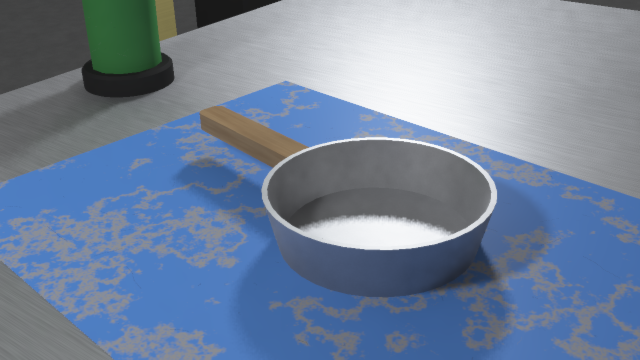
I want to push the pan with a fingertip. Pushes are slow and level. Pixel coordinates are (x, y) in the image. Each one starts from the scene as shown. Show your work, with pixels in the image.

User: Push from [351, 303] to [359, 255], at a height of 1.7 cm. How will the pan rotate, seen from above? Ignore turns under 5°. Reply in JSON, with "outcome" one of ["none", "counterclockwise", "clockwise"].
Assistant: Center of mass: [366, 214]
The line of the push goes through the center of mass.
That leaves almost no lever to turn it.
Answer: {"outcome": "none"}

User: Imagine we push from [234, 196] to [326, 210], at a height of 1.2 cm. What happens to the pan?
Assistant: Center of mass: [366, 214]
The line of the push goes through the center of mass.
That leaves almost no lever to turn it.
Answer: It slides along with almost no turn.

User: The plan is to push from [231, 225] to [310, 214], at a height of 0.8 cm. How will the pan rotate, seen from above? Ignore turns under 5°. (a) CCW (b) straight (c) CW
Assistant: Center of mass: [366, 214]
Looking along the push, its line passes 1.8 cm left of the center of mass.
Pushing on the left turns it clockwise.
Answer: c

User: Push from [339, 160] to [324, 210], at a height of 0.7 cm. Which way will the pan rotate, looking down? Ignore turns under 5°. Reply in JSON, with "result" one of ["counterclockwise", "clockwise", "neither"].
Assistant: Center of mass: [366, 214]
Looking along the push, its line passes 3.0 cm right of the center of mass.
Pushing on the right turns it counterclockwise.
Answer: {"result": "counterclockwise"}

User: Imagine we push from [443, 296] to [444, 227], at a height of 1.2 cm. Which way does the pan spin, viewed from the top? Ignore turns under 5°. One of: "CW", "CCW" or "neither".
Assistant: Center of mass: [366, 214]
Looking along the push, its line passes 5.0 cm right of the center of mass.
Pushing on the right turns it counterclockwise.
Answer: CCW
